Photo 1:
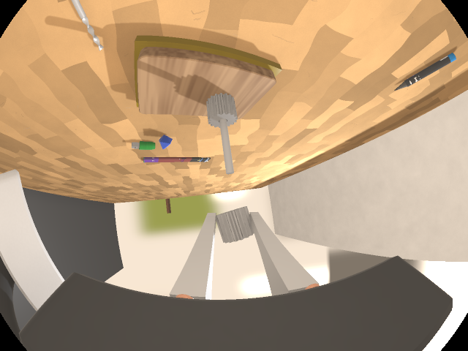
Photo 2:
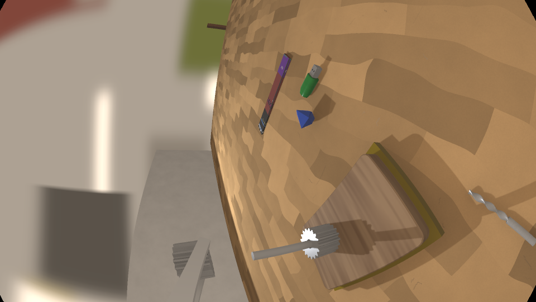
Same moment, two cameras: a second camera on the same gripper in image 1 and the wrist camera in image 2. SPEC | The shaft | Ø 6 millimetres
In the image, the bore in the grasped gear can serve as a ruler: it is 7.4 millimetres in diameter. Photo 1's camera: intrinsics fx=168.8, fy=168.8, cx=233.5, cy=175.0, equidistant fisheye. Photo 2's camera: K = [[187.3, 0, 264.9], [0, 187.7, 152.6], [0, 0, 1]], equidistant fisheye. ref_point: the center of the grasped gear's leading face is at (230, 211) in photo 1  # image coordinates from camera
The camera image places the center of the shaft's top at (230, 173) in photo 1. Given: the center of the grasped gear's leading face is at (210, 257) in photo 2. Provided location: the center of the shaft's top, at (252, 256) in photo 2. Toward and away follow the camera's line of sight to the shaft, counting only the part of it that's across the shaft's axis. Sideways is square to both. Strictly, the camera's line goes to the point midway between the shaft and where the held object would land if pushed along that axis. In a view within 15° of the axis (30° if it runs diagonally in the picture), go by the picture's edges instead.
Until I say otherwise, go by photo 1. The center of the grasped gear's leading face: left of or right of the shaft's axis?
left
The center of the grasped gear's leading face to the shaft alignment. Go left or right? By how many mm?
right, 3.3 mm
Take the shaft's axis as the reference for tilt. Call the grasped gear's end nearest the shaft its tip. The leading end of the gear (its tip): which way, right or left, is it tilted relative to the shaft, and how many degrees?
Left, 9°
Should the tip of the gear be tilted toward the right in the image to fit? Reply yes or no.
yes
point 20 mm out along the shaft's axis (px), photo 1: (233, 200)
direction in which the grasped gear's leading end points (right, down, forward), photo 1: [-0.30, -0.94, 0.16]
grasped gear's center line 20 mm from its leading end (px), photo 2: (178, 262)
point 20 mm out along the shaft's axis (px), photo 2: (222, 260)
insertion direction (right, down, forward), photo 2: [0.93, 0.02, 0.38]
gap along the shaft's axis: 27.7 mm
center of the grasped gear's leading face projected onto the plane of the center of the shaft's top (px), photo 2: (253, 252)
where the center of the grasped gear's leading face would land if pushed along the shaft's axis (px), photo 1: (225, 173)
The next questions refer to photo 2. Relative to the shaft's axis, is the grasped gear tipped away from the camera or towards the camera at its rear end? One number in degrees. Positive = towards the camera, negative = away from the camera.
-7
